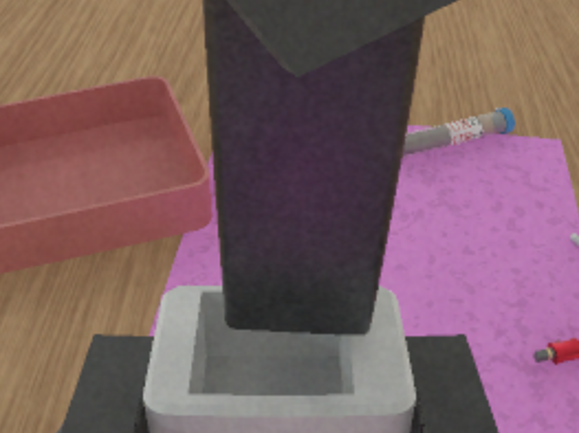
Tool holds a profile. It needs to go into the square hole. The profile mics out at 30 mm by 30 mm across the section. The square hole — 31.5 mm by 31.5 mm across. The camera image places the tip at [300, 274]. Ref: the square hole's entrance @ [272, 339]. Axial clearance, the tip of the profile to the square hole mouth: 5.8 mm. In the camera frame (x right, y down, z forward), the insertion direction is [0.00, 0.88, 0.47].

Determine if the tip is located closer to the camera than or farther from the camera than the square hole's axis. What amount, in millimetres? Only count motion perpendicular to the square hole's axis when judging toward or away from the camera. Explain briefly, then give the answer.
Tip at [300, 274], square hole at [272, 339]
Gap along the axis ≈ 5.8 mm
Pushed straight in, it lands at [300, 294]
Its miss has a component of 45.1 px farther from the camera
Scale that way ≈ 3.05 px/mm
Offset = 45.1 / 3.05 = 14.8 mm
Answer: 14.8 mm farther

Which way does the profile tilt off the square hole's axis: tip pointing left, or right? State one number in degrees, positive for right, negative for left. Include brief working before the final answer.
Tip at [300, 274]
50 mm back along its center line: [309, 95]
If it were straight, that would be at [304, 55]
The difference has a component of 4.2 px right
At about 5.69 px/mm, that's 4.2 / 5.69 = 0.7 mm
Its tail end leans asin(0.7 / 50) = 1° that way, so its tip points left
Answer: -1

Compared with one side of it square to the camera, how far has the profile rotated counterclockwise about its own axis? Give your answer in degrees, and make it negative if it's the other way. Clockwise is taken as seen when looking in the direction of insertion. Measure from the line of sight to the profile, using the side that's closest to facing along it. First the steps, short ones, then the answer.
Across its tip, its midline runs from [231, 270] to [369, 277]
Square to the camera, that would run from [231, 270] to [369, 277]
So it's rolled about 0°
Answer: 0

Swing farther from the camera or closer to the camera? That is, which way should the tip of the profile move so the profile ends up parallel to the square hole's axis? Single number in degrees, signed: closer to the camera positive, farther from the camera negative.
16

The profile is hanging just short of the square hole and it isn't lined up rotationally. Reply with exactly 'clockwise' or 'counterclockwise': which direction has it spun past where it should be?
clockwise

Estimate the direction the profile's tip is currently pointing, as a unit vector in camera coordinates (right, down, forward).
[-0.01, 0.72, 0.69]

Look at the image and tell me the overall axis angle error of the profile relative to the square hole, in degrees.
16
